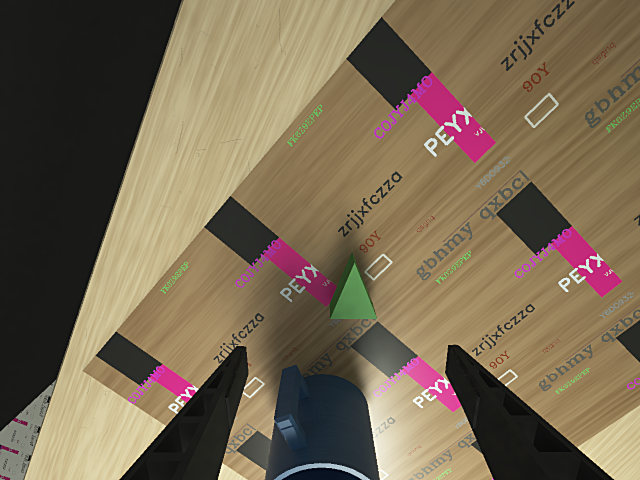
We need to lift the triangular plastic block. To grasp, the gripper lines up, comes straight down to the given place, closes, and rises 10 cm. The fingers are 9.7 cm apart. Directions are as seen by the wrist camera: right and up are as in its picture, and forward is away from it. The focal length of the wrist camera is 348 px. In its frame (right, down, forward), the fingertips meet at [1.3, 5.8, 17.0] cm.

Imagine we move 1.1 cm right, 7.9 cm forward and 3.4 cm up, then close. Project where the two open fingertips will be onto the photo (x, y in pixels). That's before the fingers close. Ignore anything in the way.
[285, 275] and [420, 273]

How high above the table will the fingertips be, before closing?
1.8 cm

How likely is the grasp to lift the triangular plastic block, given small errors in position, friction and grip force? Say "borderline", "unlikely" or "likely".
likely
